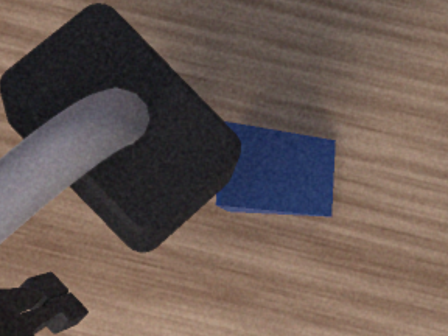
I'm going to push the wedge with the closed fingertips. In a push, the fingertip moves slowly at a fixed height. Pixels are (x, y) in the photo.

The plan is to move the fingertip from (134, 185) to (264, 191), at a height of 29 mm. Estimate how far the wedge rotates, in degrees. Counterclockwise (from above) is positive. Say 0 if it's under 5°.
48
